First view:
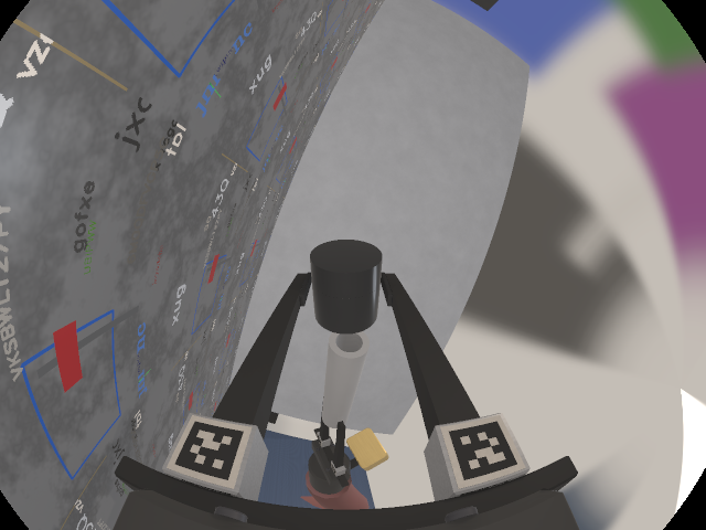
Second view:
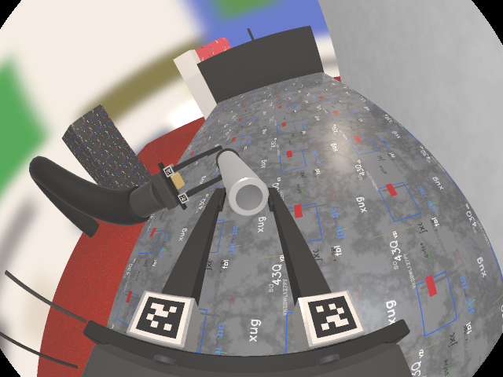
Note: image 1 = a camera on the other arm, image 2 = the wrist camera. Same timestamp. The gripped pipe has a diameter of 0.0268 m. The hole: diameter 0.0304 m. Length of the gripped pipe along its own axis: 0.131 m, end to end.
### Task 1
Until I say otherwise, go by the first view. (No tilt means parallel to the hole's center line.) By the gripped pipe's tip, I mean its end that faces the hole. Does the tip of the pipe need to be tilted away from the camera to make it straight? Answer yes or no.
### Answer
yes
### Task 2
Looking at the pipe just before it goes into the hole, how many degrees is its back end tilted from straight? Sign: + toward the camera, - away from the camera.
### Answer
-4°
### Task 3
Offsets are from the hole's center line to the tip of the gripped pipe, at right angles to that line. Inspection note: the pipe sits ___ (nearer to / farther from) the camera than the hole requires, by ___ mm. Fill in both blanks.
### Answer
Farther from, 2 mm
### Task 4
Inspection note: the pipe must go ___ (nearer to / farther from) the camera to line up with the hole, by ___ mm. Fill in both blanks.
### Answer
Nearer to, 2 mm
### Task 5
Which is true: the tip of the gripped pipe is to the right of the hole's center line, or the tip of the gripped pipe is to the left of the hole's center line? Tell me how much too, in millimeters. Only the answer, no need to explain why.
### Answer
right, 2 mm
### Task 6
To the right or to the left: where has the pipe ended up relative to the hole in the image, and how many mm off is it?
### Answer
To the right, 2 mm
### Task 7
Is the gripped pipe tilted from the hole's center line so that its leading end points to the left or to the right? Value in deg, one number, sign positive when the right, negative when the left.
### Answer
6
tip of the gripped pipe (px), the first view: (349, 341)
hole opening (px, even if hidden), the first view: (346, 312)
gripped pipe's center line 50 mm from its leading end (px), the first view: (342, 380)
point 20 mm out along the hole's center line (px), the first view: (346, 336)
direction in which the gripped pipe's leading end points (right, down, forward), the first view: [0.11, -0.82, -0.56]
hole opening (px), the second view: (227, 160)
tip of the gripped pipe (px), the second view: (228, 160)
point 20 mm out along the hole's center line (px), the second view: (227, 162)
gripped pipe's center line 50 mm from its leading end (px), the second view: (232, 169)
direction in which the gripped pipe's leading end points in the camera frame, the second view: [-0.20, -0.32, 0.92]
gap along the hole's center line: 27 mm
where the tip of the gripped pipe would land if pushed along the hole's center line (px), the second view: (228, 158)
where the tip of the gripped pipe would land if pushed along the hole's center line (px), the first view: (349, 310)
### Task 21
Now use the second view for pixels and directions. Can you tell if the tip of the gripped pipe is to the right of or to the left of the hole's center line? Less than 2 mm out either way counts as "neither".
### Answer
neither
